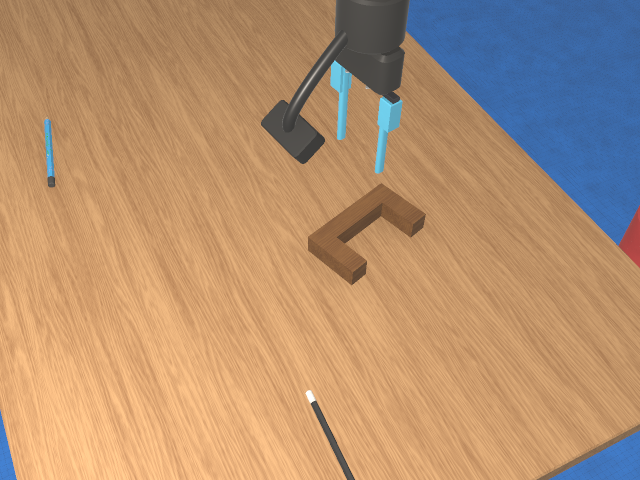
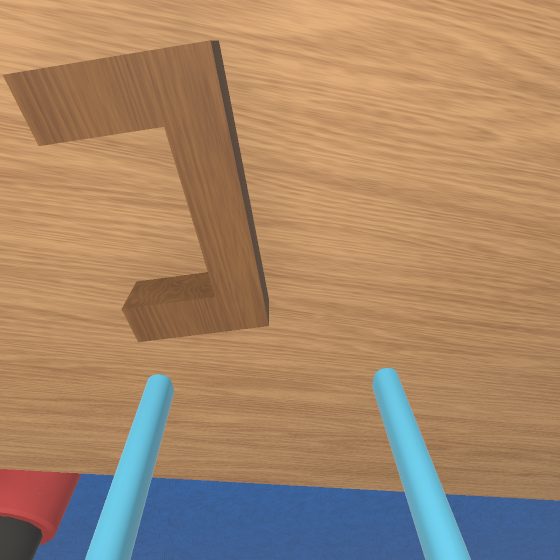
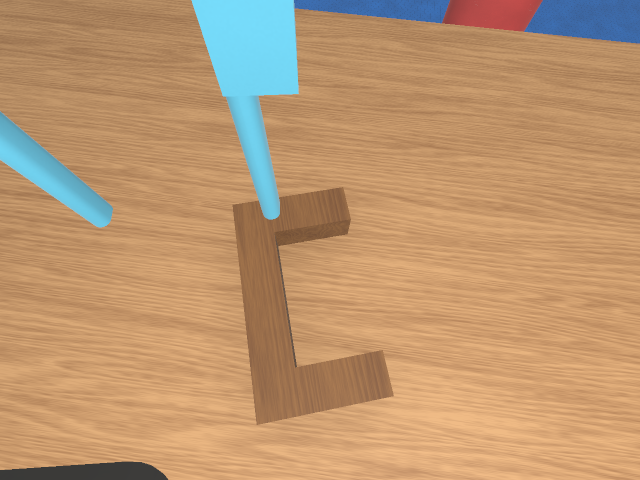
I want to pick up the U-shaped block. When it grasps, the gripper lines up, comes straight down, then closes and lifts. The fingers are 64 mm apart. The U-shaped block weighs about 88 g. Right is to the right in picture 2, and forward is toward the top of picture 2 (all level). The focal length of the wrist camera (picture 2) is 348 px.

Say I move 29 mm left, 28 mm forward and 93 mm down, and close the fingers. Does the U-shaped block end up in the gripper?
Yes

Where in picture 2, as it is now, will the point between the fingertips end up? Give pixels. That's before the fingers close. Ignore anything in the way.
[211, 194]
